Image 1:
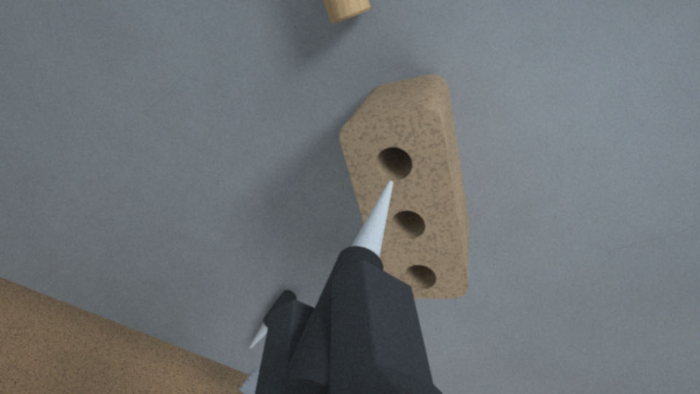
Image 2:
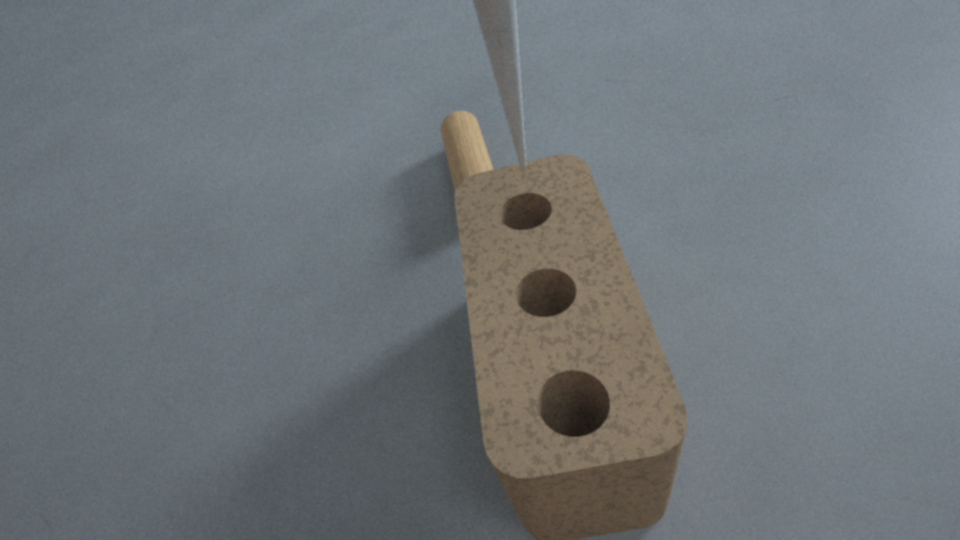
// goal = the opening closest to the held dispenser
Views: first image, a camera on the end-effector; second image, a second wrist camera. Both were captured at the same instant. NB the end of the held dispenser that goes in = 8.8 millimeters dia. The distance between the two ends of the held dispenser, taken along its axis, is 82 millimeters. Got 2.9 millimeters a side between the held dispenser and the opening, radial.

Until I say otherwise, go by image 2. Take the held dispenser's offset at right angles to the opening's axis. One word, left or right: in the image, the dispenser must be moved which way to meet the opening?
left

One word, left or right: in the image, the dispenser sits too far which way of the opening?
right
